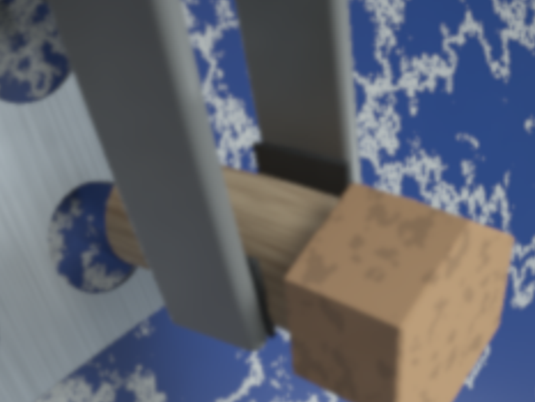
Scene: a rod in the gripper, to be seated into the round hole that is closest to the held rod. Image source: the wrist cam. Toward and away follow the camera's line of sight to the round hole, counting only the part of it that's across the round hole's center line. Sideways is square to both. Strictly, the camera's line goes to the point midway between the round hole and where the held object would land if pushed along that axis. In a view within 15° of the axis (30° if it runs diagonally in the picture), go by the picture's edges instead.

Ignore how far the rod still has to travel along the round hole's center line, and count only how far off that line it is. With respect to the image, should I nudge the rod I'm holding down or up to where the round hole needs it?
down
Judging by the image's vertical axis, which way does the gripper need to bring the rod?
Down
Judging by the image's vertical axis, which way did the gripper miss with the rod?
Up
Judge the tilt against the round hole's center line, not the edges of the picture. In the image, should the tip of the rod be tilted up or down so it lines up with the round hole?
down
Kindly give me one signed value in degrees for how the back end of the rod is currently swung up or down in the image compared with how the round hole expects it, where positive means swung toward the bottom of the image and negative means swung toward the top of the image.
+17°
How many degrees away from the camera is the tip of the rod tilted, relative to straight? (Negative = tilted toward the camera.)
-7°
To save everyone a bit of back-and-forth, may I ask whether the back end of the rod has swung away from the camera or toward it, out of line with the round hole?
Away
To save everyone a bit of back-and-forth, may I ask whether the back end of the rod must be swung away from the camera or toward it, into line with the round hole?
Toward
